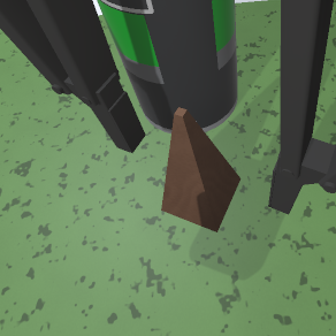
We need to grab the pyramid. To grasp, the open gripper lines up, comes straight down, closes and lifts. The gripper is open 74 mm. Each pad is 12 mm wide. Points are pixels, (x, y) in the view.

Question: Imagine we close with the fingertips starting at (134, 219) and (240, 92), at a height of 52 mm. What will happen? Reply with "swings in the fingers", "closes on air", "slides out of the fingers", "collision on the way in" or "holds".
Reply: holds
